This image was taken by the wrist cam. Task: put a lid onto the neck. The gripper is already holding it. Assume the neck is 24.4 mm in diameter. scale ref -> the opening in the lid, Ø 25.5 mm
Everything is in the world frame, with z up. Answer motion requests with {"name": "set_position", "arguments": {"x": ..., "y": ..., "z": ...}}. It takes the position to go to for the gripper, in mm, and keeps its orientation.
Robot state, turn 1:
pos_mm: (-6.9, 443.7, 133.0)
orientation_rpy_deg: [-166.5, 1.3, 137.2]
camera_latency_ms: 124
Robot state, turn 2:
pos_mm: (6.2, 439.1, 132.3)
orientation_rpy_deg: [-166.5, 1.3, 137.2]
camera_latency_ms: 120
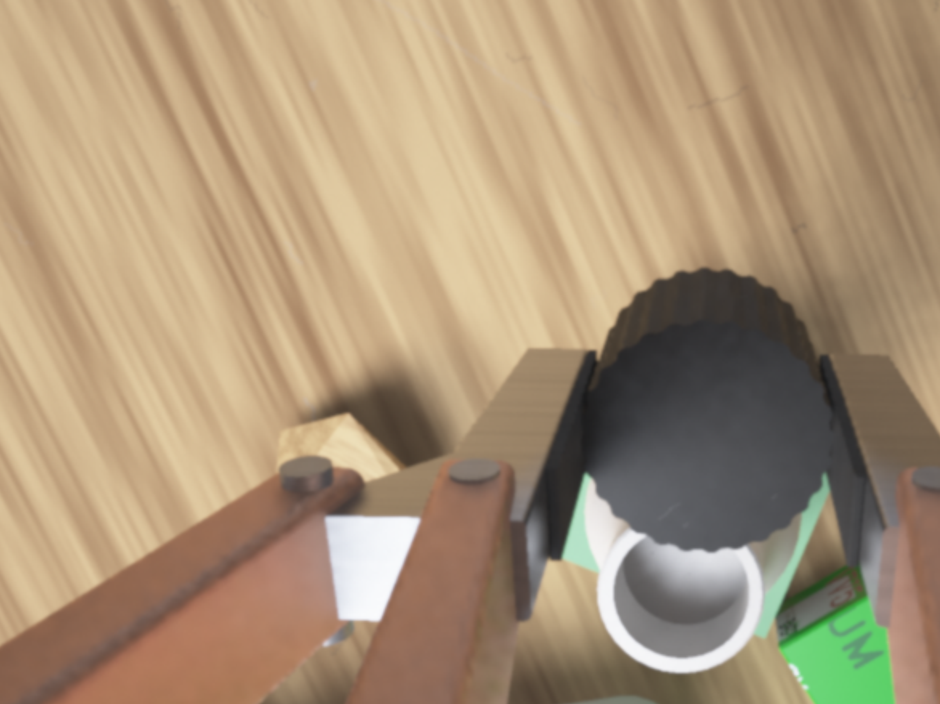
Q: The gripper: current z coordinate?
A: 132.3
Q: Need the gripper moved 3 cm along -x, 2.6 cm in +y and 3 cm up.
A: {"name": "set_position", "arguments": {"x": -23.8, "y": 465.1, "z": 162.3}}
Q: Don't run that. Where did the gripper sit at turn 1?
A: (-6.9, 443.7, 133.0)
